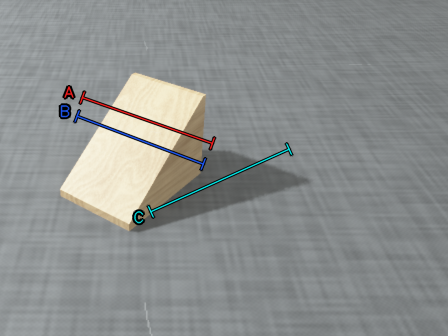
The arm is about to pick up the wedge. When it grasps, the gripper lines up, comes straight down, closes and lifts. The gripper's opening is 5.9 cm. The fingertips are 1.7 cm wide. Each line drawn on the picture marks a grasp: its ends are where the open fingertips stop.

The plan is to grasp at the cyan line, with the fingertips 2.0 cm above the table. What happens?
The fingers miss it, and close on air.
